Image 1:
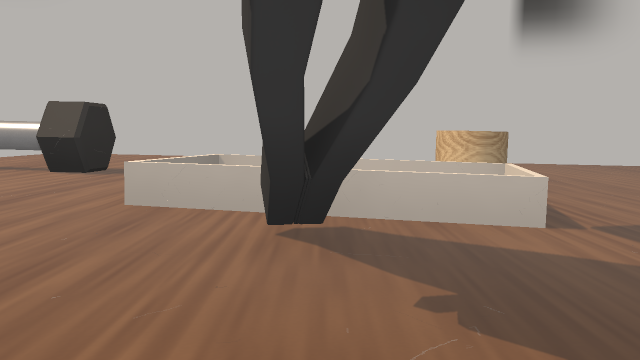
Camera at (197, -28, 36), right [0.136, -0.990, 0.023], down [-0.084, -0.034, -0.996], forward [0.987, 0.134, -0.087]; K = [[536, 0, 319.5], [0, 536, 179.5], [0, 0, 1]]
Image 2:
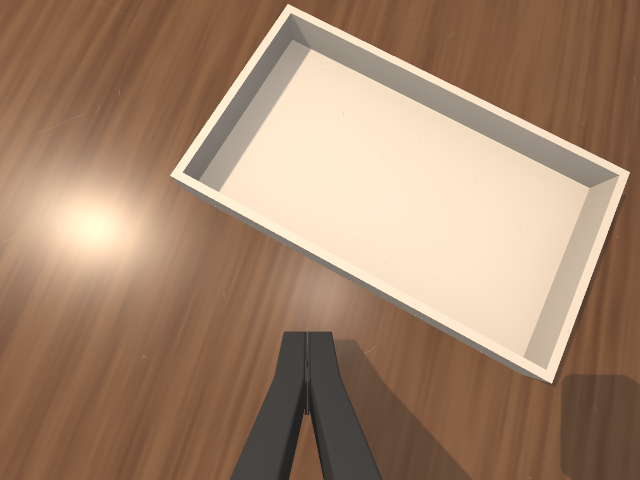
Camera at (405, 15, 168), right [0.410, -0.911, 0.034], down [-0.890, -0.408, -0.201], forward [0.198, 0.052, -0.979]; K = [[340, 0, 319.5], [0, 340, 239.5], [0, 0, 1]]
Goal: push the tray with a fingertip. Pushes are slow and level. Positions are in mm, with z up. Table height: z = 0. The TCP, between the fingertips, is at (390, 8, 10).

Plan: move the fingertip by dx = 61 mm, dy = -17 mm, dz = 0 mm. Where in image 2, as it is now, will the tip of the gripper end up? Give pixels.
(394, 241)

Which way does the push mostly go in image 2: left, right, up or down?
up

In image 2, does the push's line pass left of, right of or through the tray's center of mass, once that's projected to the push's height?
Right of it

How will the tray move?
It slides, and turns counterclockwise by about 10° (seen from above).

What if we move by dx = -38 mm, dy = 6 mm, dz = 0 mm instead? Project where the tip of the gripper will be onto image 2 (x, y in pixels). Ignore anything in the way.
(257, 428)

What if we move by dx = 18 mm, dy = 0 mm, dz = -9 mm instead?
(323, 310)

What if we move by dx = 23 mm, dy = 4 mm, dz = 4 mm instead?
(322, 296)

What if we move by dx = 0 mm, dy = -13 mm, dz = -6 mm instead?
(334, 359)
